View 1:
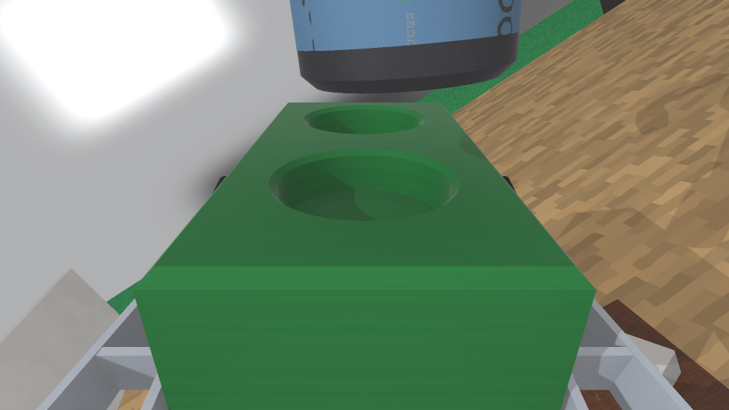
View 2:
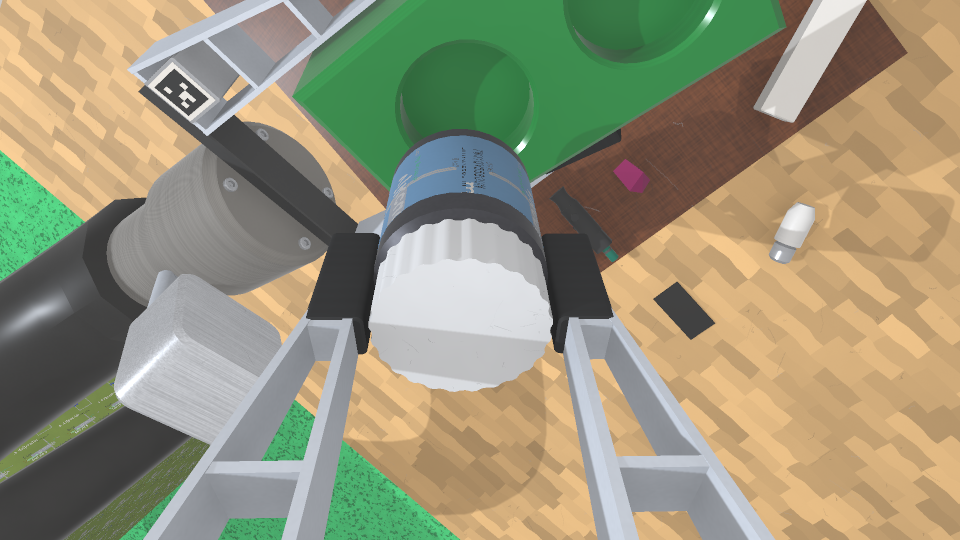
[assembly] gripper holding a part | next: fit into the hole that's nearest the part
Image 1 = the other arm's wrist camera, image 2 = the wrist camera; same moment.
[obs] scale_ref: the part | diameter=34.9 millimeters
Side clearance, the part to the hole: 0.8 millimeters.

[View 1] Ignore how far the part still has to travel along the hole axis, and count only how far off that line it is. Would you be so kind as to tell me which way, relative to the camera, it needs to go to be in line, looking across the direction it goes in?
Away from the camera
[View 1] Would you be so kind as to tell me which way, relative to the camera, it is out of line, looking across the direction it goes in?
Toward the camera
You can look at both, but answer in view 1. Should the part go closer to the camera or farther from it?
Farther
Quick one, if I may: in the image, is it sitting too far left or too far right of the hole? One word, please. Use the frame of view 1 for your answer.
right
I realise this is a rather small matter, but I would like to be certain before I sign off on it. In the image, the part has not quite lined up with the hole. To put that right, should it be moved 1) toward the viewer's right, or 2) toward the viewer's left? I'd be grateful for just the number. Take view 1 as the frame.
2
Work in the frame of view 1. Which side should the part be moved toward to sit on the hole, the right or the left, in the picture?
left
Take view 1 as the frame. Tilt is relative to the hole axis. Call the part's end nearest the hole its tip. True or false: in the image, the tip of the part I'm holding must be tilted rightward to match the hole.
False
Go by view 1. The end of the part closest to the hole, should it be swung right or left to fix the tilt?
It should be swung left.
